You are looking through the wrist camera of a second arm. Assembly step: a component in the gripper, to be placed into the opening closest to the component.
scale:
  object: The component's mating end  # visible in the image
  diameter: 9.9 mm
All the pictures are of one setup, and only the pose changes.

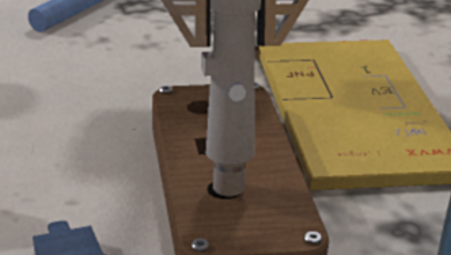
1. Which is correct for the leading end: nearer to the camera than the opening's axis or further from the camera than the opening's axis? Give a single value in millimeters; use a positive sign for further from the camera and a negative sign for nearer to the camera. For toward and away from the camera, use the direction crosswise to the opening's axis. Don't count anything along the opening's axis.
0
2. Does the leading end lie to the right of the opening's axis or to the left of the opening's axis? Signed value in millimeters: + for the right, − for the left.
1
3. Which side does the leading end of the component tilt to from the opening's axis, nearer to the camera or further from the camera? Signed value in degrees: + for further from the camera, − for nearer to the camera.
-5
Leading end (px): (229, 188)

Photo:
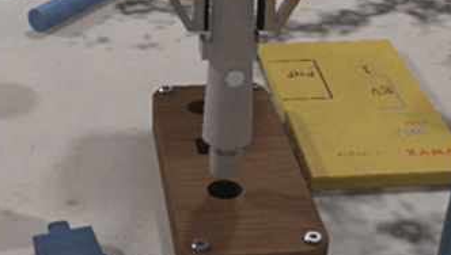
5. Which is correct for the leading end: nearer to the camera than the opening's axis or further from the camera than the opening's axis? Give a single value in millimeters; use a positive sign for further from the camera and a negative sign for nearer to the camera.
0
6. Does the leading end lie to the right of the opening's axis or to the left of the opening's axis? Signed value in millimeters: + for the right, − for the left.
0
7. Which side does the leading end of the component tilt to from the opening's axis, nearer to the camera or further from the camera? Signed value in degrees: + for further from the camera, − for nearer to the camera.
0
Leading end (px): (225, 170)

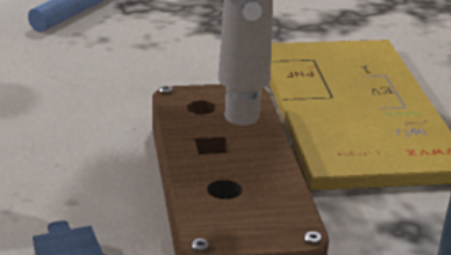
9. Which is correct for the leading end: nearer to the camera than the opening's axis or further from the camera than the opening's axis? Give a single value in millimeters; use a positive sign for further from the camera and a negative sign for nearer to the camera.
-5
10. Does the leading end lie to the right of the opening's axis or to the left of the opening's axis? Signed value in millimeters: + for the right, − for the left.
4
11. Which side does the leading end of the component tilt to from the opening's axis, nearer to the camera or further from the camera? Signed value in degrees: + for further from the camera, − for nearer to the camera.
0
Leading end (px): (242, 117)

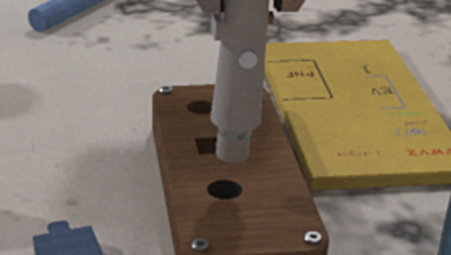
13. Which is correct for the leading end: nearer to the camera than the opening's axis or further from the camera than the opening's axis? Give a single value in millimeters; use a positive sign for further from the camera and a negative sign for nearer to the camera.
0
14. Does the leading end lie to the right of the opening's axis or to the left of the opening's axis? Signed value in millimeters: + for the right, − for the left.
2
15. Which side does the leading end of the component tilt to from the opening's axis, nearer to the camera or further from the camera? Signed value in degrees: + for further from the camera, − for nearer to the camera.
0
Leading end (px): (232, 154)

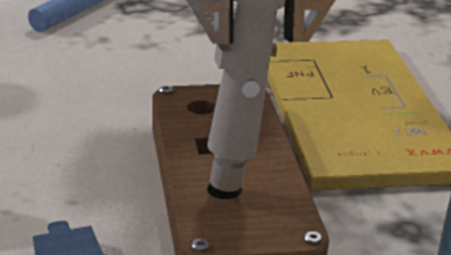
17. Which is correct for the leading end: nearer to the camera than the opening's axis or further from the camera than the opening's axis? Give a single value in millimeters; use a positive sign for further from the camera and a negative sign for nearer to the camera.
-3
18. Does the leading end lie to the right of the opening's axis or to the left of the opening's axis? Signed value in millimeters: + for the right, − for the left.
0
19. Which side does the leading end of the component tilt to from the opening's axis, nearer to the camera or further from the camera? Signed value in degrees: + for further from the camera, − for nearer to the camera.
-4
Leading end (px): (225, 183)
